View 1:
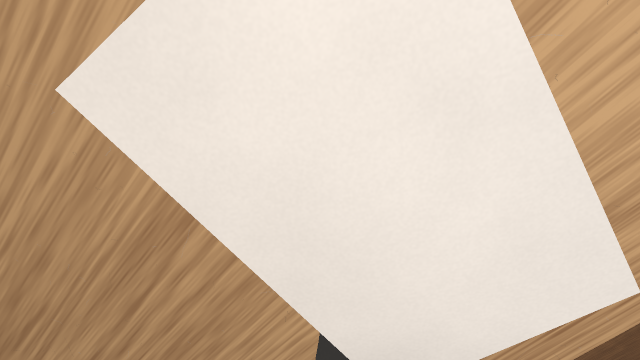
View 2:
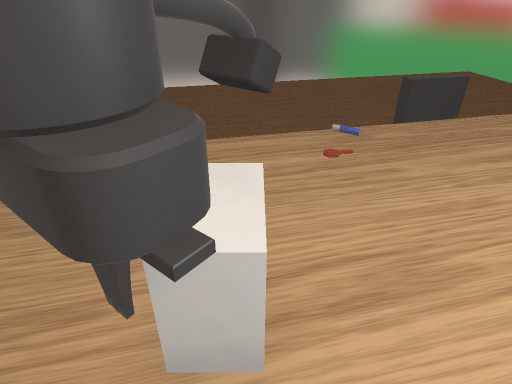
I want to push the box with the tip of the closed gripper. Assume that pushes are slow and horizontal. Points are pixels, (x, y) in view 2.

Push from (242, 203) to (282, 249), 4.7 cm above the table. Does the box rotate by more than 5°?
Yes.
